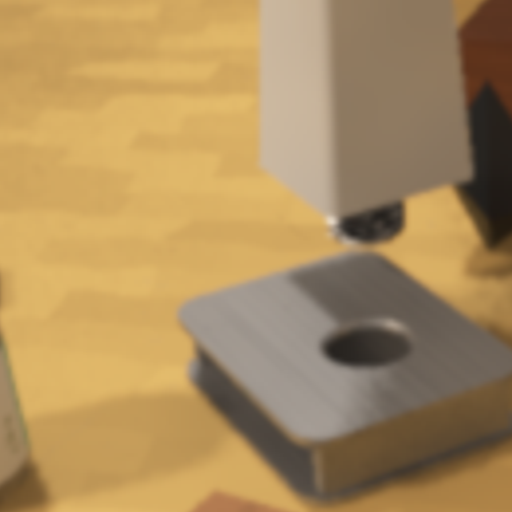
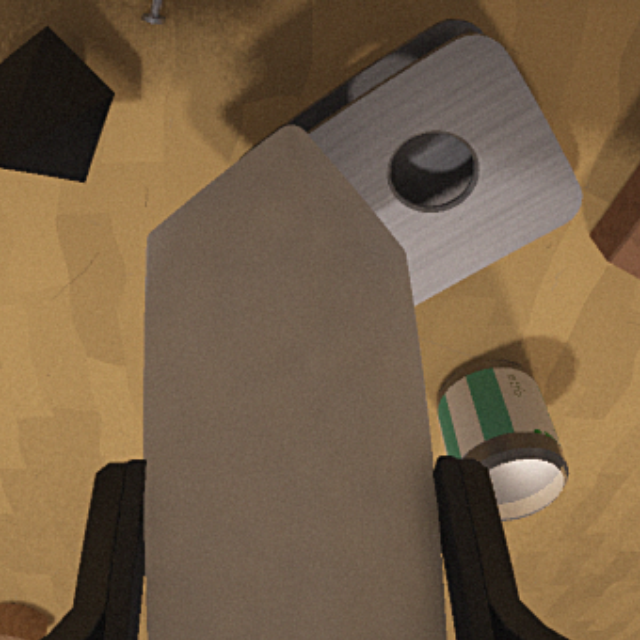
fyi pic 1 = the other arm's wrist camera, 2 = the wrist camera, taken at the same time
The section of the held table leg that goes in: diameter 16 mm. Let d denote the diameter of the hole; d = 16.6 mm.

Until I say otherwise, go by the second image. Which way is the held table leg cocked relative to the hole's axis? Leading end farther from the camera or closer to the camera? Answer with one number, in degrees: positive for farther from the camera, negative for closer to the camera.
0
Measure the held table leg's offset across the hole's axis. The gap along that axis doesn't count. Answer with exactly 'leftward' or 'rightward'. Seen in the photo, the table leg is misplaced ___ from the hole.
leftward
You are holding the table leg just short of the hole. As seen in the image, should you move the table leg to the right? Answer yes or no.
Yes
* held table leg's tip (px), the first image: (367, 230)
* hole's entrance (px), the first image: (367, 343)
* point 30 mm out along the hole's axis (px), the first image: (358, 191)
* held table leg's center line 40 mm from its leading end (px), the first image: (356, 28)
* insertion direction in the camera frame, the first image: [0.07, 0.79, 0.62]
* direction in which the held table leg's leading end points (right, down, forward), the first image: [0.06, 0.78, 0.63]
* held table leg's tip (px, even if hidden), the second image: (276, 210)
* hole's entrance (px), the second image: (433, 172)
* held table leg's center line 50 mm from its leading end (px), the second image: (288, 405)
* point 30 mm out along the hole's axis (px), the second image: (474, 255)
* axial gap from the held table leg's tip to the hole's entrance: 8 mm
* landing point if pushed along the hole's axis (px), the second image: (275, 190)
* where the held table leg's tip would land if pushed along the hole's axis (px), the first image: (369, 268)
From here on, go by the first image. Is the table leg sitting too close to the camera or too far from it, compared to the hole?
Too far
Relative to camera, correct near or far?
Near
